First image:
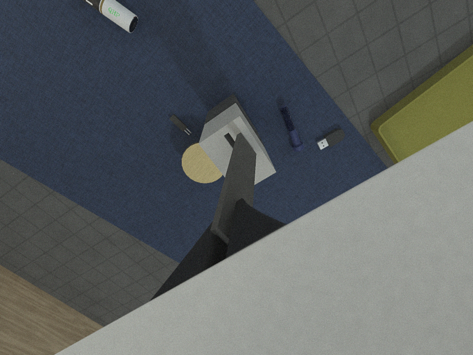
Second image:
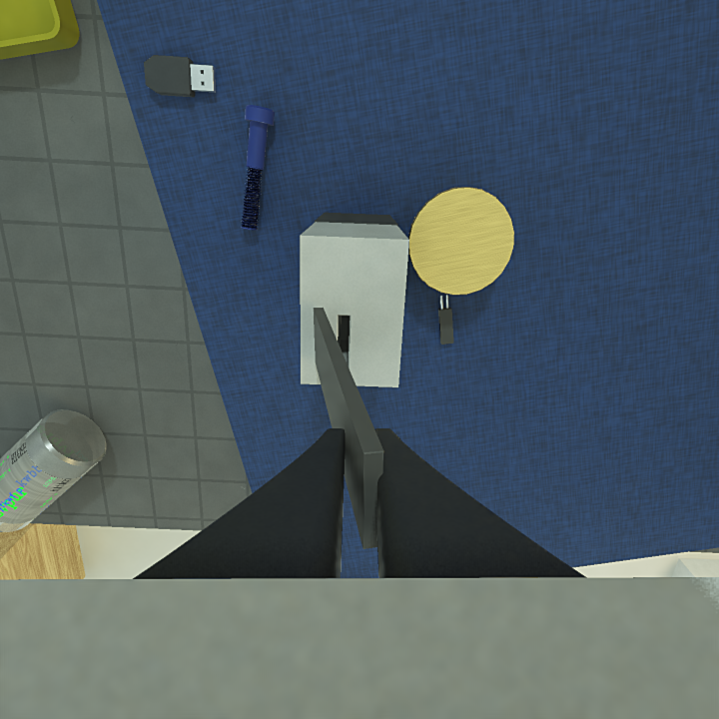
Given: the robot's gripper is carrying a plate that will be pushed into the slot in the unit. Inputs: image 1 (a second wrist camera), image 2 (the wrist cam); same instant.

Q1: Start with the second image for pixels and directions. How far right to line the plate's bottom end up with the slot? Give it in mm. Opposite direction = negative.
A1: 9.4
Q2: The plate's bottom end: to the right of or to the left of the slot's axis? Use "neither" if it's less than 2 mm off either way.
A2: left
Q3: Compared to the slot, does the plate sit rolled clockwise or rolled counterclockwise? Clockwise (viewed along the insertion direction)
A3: counterclockwise
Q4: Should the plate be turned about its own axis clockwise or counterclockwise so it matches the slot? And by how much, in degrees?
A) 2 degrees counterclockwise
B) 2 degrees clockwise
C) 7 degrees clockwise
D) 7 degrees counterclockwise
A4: B
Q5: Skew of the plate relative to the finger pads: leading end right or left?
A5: left
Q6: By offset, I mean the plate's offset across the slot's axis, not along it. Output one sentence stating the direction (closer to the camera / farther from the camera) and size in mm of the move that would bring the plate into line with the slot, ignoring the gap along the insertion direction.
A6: Move it 2.4 mm farther from the camera.
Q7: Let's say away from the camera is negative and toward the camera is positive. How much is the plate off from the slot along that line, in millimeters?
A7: +2.4 mm
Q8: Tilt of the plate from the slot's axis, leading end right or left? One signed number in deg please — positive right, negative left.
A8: -10
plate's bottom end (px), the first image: [246, 144]
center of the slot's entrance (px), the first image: [234, 145]
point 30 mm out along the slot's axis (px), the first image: [236, 161]
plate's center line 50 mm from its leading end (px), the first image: [240, 180]
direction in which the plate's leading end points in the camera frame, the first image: [0.12, -0.52, 0.84]
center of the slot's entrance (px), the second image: [343, 344]
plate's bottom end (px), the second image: [319, 335]
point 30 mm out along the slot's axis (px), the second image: [339, 374]
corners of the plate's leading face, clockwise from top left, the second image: [313, 307], [323, 307], [324, 361], [315, 362]
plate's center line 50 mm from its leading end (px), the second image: [337, 393]
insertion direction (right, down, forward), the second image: [0.00, -0.35, 0.94]
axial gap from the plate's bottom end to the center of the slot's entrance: 2.4 mm
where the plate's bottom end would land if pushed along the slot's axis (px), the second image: [319, 333]
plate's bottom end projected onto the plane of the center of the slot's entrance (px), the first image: [246, 143]
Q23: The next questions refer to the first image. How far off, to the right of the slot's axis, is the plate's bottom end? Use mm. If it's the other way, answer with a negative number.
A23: 9.7
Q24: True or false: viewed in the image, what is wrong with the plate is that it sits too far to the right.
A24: True
